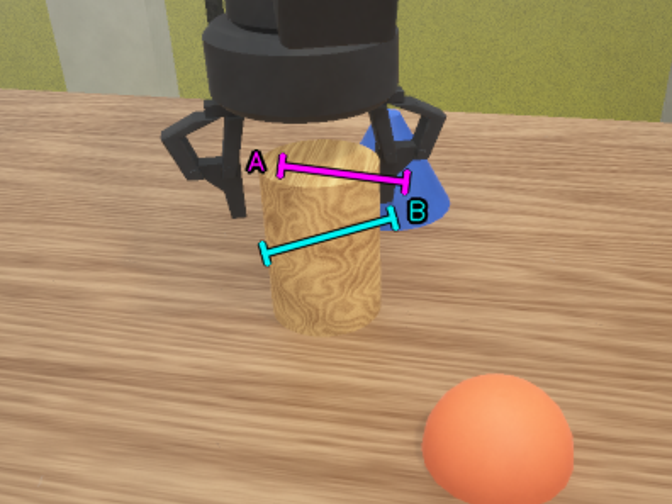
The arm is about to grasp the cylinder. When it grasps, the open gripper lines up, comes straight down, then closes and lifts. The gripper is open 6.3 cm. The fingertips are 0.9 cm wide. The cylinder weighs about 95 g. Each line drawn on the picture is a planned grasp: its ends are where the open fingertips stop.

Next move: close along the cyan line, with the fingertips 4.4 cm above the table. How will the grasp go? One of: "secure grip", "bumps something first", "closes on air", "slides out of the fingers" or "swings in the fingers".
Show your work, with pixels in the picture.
Open fingertips: [264, 253] and [393, 218]
Way in: clear.
The fingers overlap it by 3.1 cm from their tips.
Width at the pads: 5.1 cm
Once gripped, the pads press on it about 10° from head-on.
Weight: about 95 g
Center of mass: [323, 237], 1.1 cm horizontally from the middle of where it's gripped
The pads can hold that.
Answer: secure grip
